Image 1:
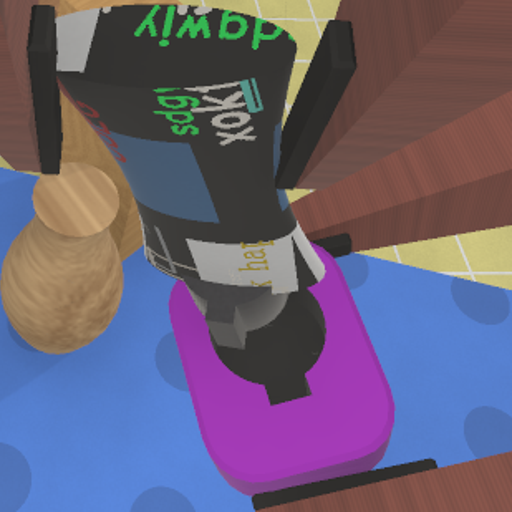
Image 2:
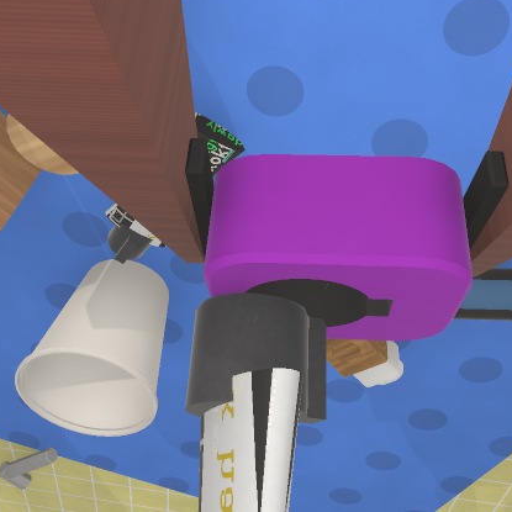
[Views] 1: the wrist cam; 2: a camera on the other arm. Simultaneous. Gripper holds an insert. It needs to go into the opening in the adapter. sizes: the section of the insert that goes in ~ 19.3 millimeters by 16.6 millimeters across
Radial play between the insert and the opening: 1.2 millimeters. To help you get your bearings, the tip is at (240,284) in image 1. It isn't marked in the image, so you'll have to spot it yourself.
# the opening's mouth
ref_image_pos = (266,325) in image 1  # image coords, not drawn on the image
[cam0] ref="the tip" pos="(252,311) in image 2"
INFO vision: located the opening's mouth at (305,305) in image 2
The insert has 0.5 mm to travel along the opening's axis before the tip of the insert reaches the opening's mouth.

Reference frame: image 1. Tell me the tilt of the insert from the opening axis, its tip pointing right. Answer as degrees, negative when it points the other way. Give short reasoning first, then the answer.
Tip at (240,284)
50 mm back along its center line: (189,145)
If it were straight, that would be at (204,137)
The difference has a component of 16.7 px left
At about 8.16 px/mm, that's 16.7 / 8.16 = 2.0 mm
Its back end leans asin(2.0 / 50) = 2° that way, so its tip points right
Final answer: 2

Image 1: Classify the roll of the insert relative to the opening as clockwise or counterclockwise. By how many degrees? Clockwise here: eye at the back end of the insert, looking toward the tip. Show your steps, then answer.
Across its tip, its midline runs from (194,277) to (287,290)
Matched to the opening, that would run from (196,297) to (284,270)
So it's rolled about 25° clockwise
Final answer: 25 degrees clockwise

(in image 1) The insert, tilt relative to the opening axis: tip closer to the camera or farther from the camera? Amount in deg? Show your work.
If it were straight, the insert would be seen about 21° from end-on
It's seen about 20° from end-on
Its back end leans 21 - 20 = 1° closer to the camera, so its tip points farther from the camera
Final answer: 1 degree farther

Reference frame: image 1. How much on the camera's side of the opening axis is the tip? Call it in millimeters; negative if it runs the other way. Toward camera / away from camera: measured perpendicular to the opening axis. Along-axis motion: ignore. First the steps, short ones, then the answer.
Image 1: tip at (240,284), opening at (266,325)
Image 2: tip at (252,311), opening at (305,305)
Let g be the gap along the axis, d the offset away from image 1's camera, and s the offset to the right in image 1
s ≈ -2.7 mm
In image 1 it looks 7.3 mm out along the axis: 0.31 g + 0.95 d + 0.03 s = 7.3
In image 2 it looks 1.2 mm out along the axis: 0.93 g - 0.03 d - 0.36 s = 1.2
Solving: g = 0.5 mm, d = 7.6 mm
Final answer: -7.6
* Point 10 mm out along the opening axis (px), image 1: (262,305)
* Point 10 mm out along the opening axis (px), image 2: (303,375)
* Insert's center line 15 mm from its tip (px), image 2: (245,419)
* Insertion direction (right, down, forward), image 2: [0.06, -0.84, 0.54]
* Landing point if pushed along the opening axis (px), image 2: (252,308)
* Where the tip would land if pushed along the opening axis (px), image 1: (240,285)
